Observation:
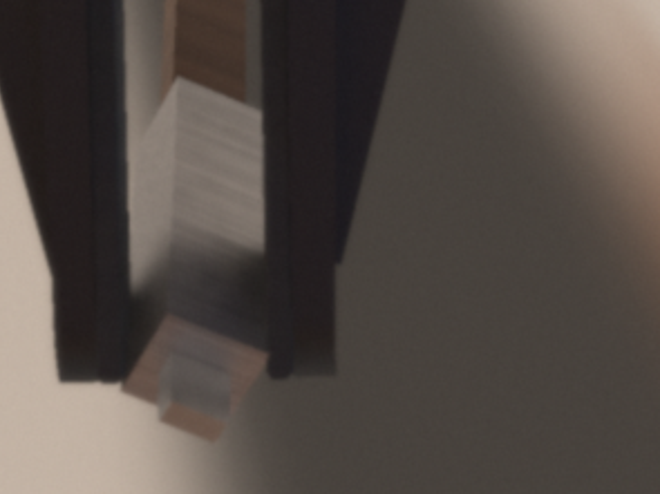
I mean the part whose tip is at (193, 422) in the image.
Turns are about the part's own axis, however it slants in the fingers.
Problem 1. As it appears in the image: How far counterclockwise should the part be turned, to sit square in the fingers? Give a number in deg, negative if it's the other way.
29
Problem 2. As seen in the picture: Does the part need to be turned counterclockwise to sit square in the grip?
yes
